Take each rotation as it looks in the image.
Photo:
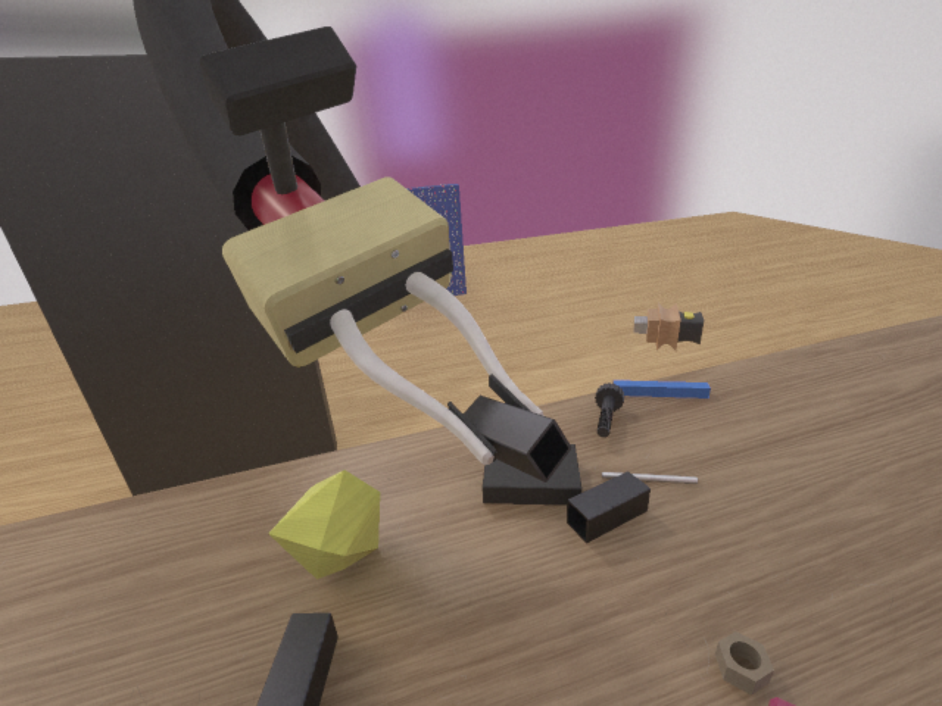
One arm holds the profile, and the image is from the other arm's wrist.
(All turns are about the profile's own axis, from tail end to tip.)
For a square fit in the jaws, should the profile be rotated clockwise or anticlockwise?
clockwise
